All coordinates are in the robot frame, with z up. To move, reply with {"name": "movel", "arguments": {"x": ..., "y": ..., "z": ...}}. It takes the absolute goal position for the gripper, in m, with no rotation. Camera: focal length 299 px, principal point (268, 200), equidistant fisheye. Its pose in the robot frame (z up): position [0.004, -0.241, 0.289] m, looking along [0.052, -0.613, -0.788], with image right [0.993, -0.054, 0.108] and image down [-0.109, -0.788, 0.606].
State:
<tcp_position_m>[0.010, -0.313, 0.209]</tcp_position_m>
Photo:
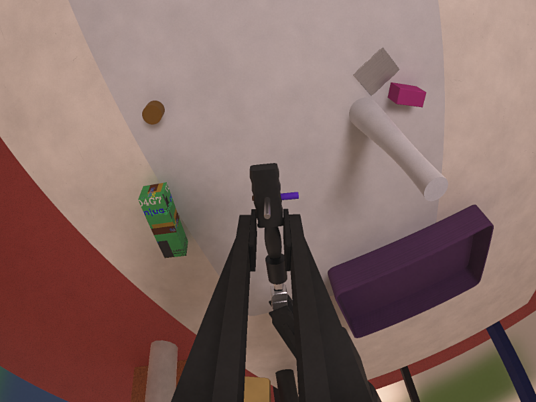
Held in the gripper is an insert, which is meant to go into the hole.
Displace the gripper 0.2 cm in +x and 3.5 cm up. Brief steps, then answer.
Now at [0.010, -0.313, 0.209]
Move by [0.002, 0.000, 0.035]
x: 0.010 + 0.002 = 0.012
y: -0.313 + 0.000 = -0.313
z: 0.209 + 0.035 = 0.244
=> {"name": "movel", "arguments": {"x": 0.012, "y": -0.313, "z": 0.244}}
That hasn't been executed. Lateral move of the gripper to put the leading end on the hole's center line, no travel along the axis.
{"name": "movel", "arguments": {"x": 0.011, "y": -0.314, "z": 0.188}}
